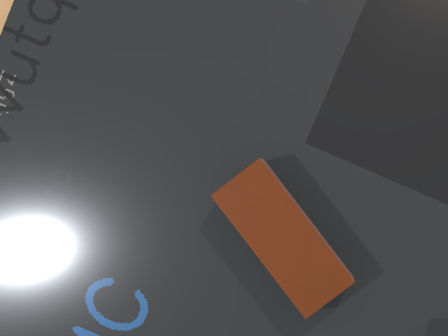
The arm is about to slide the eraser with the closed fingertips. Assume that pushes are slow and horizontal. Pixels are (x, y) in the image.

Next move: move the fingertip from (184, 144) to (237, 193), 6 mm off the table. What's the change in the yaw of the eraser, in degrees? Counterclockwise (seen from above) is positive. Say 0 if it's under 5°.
0
